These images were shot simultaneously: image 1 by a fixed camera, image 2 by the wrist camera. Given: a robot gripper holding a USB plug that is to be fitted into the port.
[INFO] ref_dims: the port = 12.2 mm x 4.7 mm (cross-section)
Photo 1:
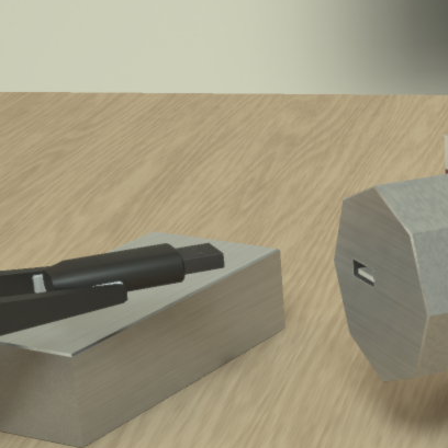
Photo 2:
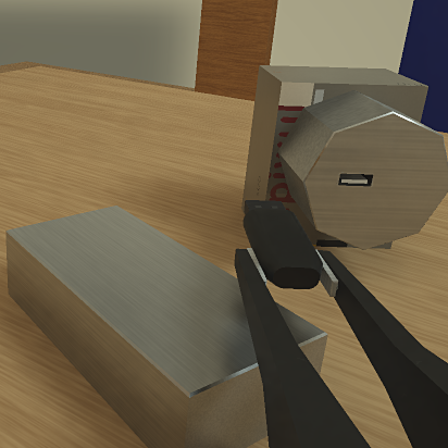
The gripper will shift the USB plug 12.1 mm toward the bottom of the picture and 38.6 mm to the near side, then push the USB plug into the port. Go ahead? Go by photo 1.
Not yet. Swing the USB plug's rear end 2° to the near side, pivoting on its leading end. Then make that move, and push it straight in.
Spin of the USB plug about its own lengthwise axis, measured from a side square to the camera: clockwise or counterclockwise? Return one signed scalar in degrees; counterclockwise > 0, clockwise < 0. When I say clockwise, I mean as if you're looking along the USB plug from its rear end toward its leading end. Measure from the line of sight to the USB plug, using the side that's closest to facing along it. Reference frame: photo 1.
-17
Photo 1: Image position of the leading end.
[217, 255]
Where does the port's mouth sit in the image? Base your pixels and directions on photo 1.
[363, 272]
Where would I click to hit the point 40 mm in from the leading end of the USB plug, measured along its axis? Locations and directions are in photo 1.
[75, 279]
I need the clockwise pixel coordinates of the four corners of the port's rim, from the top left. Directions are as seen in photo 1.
[353, 258], [373, 270], [374, 287], [353, 275]
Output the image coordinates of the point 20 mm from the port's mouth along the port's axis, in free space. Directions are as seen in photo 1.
[295, 285]
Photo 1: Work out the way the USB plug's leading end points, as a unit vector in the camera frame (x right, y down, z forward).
[0.87, -0.20, 0.45]
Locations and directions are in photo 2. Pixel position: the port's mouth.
[355, 179]
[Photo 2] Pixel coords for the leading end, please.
[262, 206]
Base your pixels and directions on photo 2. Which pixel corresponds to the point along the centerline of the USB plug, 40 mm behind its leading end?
[289, 264]
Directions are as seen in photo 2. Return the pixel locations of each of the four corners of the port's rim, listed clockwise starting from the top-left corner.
[340, 173], [373, 174], [370, 186], [338, 185]
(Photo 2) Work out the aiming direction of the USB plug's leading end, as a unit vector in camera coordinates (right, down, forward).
[0.07, -0.38, 0.92]
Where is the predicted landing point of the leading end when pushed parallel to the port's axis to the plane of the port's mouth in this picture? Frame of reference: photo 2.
[246, 179]
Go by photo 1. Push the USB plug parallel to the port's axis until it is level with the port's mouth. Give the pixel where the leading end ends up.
[301, 240]
